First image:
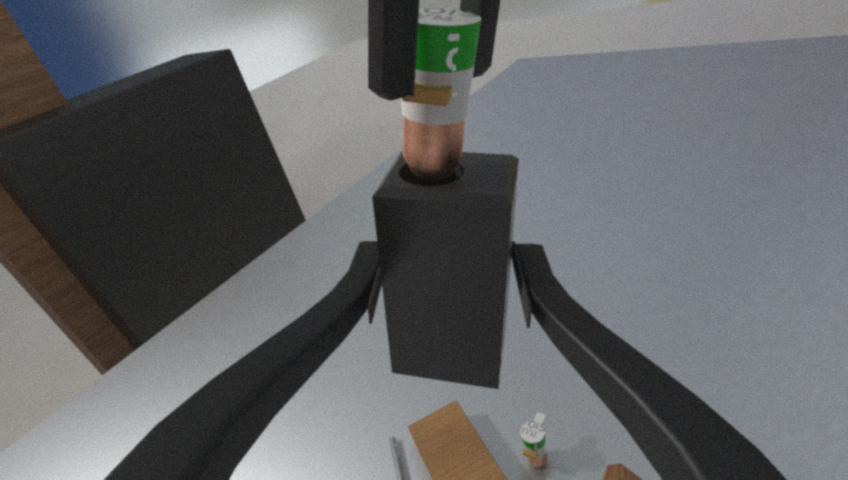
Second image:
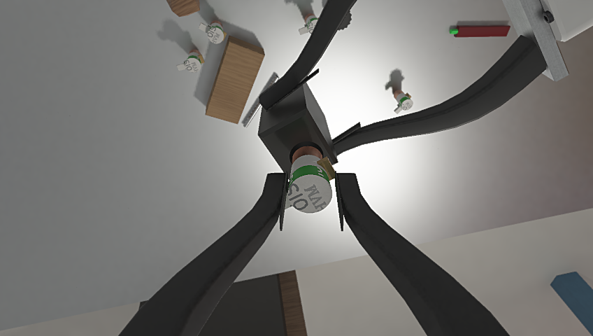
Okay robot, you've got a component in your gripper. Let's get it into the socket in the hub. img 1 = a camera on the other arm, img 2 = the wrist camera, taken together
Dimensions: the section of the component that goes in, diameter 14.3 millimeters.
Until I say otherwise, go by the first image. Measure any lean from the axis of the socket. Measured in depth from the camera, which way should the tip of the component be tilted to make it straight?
Toward the camera
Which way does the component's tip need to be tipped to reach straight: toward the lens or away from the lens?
Toward the lens, by 2°.
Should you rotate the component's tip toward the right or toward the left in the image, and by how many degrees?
Toward the right, 4°
